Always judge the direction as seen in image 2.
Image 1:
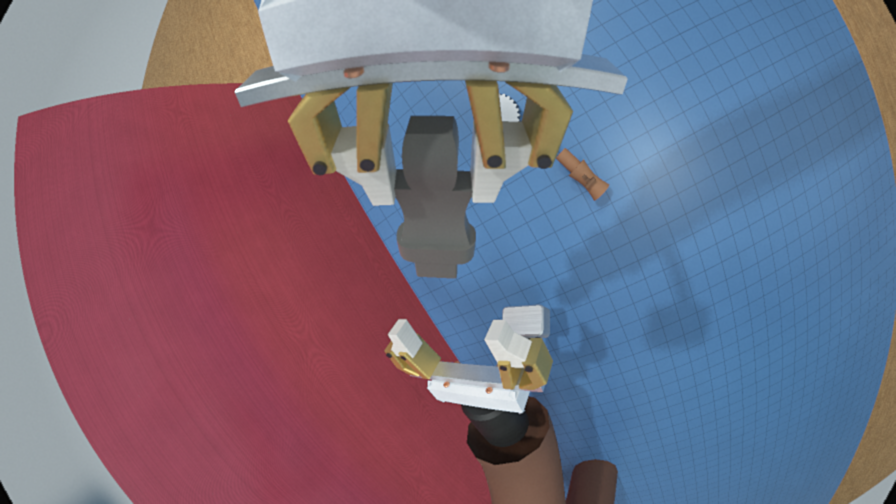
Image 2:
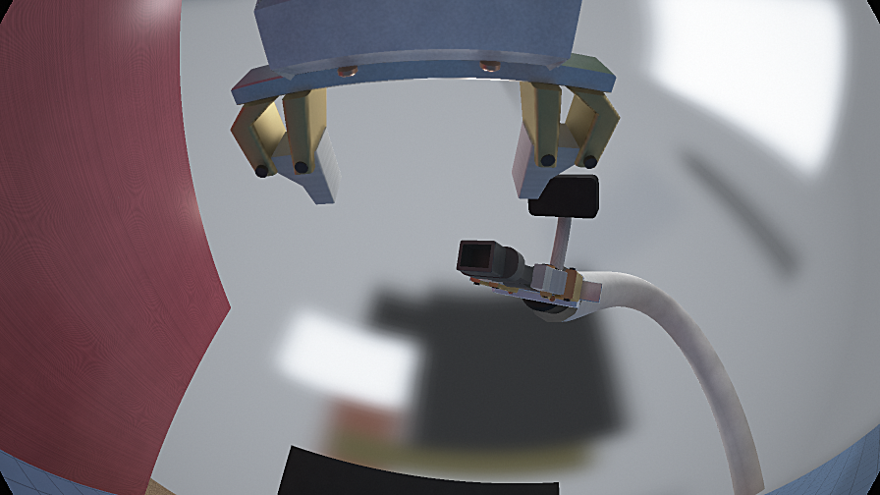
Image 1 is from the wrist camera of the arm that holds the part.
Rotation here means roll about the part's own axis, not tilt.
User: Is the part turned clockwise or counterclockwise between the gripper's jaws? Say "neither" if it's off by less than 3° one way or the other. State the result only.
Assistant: counterclockwise

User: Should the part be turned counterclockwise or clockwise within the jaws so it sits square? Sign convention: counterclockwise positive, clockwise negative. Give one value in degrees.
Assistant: -5
